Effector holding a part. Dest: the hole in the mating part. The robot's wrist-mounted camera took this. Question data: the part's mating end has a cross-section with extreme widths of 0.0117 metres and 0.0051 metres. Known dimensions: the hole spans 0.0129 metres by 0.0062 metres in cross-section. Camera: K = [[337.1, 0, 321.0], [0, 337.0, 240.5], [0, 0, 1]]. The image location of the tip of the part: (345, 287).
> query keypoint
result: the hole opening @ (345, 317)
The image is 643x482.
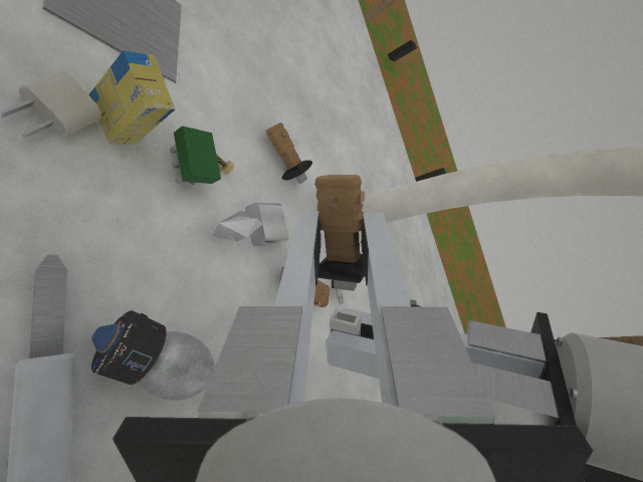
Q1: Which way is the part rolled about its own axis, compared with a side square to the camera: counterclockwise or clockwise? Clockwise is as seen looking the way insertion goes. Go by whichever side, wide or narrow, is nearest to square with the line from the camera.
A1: Clockwise

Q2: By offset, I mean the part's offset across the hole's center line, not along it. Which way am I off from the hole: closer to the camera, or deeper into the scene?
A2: Closer to the camera.

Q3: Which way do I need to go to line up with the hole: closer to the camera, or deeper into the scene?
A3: Deeper into the scene.

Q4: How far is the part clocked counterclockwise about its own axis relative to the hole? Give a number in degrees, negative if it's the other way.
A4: -1

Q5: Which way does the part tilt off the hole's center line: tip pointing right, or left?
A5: Right

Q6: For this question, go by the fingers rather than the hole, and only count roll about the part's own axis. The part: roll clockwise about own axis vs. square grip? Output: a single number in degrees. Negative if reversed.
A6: 21

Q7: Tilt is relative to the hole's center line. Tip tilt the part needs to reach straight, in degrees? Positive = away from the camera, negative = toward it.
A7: +7°

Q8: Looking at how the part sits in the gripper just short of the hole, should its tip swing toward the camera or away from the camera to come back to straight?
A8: Its tip should swing 7° away from the camera.
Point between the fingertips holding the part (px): (340, 227)
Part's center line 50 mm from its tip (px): (339, 202)
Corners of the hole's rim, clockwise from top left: (337, 311), (356, 316), (353, 322), (334, 318)
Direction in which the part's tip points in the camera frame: [0.09, 0.93, 0.37]
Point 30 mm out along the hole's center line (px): (345, 277)
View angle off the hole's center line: 49°
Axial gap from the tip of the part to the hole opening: 28 mm
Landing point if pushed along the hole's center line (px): (345, 324)
